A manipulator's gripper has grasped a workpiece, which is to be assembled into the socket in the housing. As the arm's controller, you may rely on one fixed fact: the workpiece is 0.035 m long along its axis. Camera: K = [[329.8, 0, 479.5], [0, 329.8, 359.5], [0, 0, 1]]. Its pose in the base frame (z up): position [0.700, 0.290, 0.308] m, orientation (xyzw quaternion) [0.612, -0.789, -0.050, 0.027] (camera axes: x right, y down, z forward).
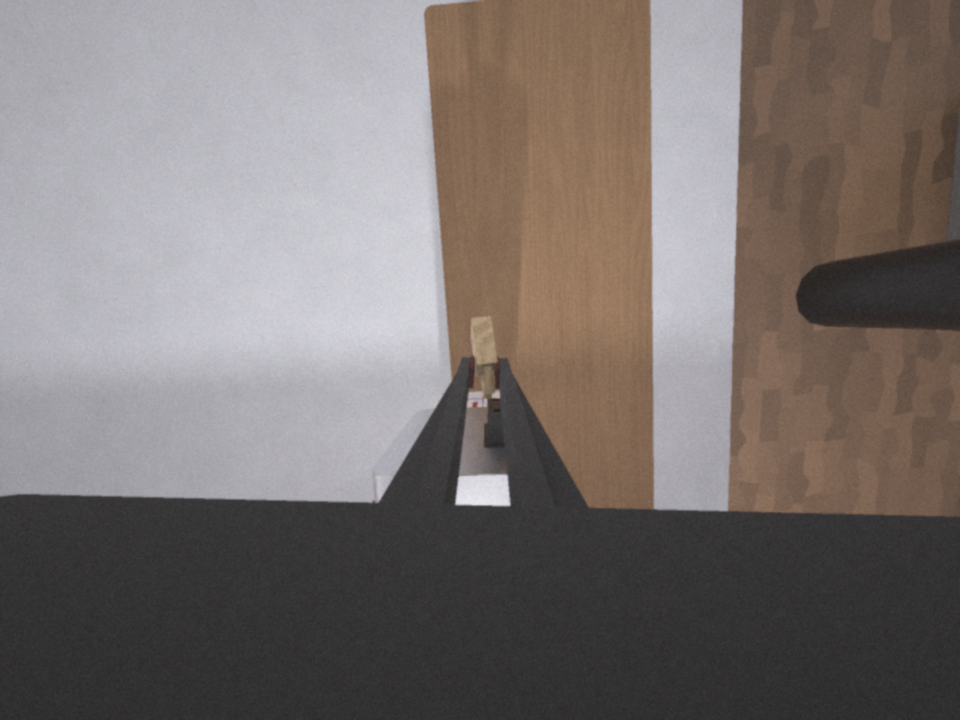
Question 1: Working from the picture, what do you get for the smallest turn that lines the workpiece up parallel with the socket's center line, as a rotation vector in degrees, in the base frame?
[-4, -17, -6]
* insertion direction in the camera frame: [0.04, 0.99, 0.11]
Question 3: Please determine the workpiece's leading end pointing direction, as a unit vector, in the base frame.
[-0.95, 0.11, 0.30]
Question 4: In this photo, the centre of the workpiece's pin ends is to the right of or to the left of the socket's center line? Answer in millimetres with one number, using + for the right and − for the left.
-3.6
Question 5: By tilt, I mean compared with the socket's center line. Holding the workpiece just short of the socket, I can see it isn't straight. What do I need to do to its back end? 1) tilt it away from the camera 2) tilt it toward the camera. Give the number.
2
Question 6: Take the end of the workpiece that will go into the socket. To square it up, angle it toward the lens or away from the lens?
Away from the lens
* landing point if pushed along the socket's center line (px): x=489, y=405
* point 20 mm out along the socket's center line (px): x=495, y=364
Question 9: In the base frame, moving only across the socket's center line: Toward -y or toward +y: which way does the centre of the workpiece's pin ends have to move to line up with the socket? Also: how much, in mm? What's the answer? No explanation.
-y, 3.5 mm
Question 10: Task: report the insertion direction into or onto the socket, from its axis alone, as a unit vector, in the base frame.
[-0.98, 0.21, 0.00]
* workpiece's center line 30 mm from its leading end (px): x=481, y=336
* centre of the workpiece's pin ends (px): x=489, y=396
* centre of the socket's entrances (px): x=496, y=404
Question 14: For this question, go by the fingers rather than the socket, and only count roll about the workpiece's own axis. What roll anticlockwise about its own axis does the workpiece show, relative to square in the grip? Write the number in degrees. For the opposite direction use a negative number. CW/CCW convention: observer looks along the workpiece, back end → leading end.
2
